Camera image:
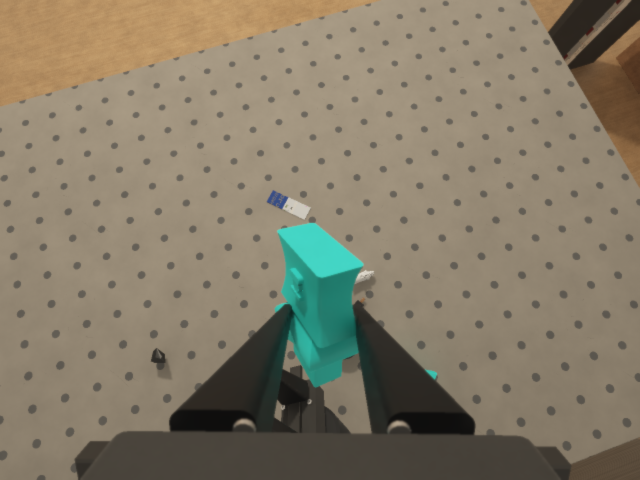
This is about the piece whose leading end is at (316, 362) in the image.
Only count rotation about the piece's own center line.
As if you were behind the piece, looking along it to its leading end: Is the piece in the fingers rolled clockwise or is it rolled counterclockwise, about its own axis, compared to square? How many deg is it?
28° counterclockwise

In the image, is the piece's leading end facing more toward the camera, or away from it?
Away

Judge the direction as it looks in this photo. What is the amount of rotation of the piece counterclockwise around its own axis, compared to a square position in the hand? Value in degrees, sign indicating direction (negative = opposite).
28
